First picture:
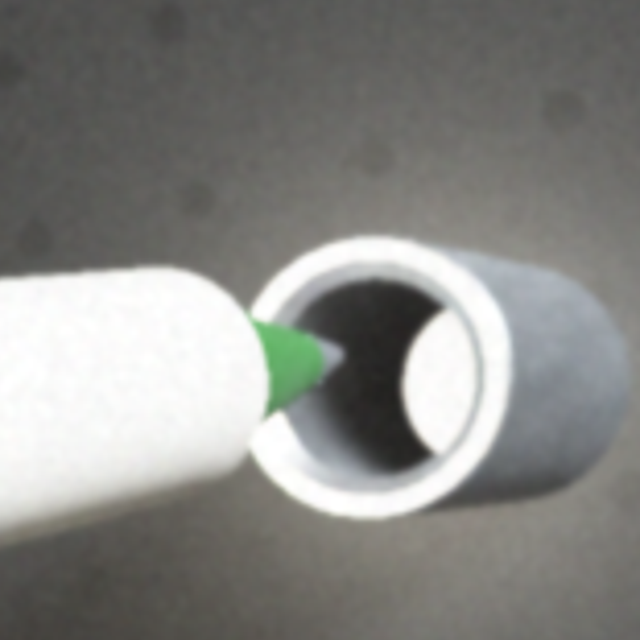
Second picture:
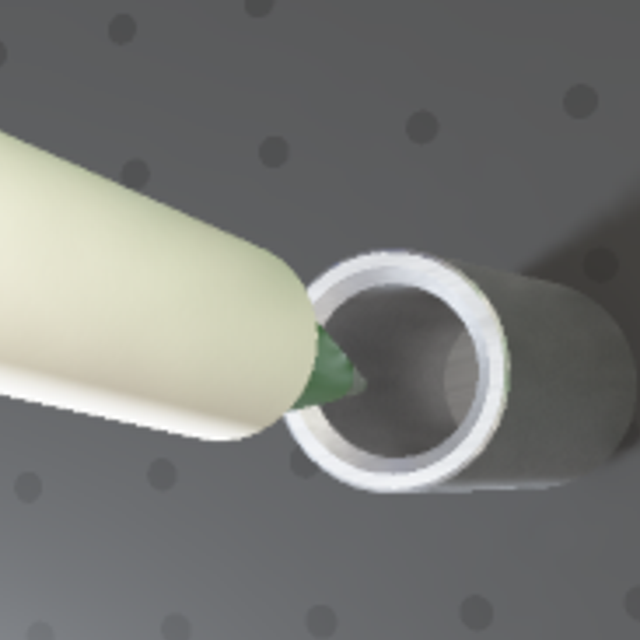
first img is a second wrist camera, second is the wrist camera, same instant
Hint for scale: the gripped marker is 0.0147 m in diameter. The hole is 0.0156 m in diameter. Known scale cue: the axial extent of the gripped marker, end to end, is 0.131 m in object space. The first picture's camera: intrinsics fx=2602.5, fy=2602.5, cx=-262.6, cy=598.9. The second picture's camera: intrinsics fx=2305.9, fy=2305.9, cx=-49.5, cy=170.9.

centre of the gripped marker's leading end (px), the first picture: (333, 356)
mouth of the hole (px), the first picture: (366, 378)
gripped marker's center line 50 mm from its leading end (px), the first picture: (39, 405)
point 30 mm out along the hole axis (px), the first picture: (237, 372)
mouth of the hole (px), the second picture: (388, 369)
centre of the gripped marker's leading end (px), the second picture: (358, 385)
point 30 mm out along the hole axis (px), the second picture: (256, 357)
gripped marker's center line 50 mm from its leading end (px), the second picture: (131, 310)
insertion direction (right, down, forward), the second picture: [0.50, 0.11, 0.86]
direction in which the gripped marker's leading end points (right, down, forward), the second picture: [0.46, 0.18, 0.87]
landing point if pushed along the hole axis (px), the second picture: (389, 387)
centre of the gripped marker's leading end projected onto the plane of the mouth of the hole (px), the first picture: (364, 358)

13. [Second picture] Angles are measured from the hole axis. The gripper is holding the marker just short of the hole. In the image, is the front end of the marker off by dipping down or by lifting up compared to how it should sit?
down

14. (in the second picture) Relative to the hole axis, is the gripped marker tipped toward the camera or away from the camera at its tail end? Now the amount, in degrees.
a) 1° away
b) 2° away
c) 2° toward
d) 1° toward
c

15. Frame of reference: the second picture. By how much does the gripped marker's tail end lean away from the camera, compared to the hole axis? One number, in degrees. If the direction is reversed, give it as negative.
-2

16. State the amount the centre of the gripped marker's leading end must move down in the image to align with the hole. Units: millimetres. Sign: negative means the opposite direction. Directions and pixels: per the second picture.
-2

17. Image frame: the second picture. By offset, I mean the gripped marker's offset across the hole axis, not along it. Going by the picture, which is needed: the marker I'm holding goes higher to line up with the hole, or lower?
higher
